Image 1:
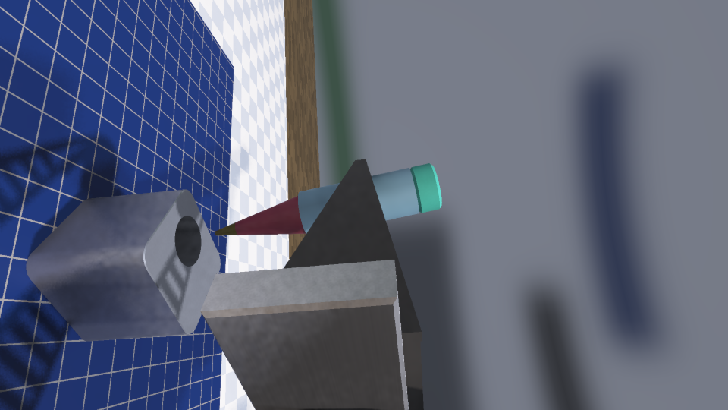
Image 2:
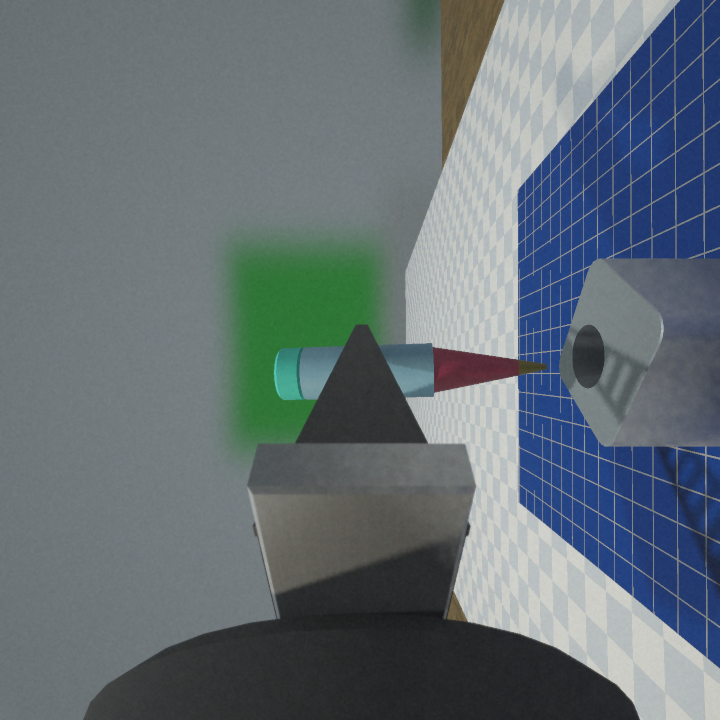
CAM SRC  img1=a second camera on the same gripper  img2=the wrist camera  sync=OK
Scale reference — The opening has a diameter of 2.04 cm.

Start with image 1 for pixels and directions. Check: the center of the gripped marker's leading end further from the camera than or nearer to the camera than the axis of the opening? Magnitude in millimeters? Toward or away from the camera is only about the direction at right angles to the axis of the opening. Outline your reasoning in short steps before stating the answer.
Image 1: leading end at (215, 233), opening at (188, 240)
Image 2: leading end at (546, 366), opening at (587, 356)
Let g be the gap along the axis, d the offset away from image 1's camera, and s the offset downward in image 1
s ≈ -2.0 mm
In image 1 it looks 9.8 mm out along the axis: 0.88 g + 0.47 d = 9.8
In image 2 it looks 3.3 mm across the axis (down is positive): -0.96 d - 0.28 s = 3.3
Solving: g = 12.7 mm, d = -2.9 mm
Answer: 2.9 mm nearer

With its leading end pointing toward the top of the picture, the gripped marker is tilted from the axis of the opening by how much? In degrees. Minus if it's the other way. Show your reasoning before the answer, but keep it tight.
Leading end at (215, 233)
50 mm back along its center line: (339, 206)
If it were straight, that would be at (341, 222)
The difference has a component of 15.8 px toward the top of the picture
At about 2.6 px/mm, that's 15.8 / 2.6 = 6.1 mm
Its rear end leans asin(6.1 / 50) = 7° that way, so its leading end points toward the bottom of the picture
Answer: -7
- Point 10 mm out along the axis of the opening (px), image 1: (213, 238)
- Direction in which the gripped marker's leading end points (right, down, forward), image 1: [-0.98, 0.21, 0.05]
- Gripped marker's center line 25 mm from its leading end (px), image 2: (467, 368)
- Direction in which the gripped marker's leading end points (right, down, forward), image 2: [0.99, -0.03, -0.12]
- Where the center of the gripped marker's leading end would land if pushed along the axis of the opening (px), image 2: (585, 366)
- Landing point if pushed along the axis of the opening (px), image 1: (184, 236)
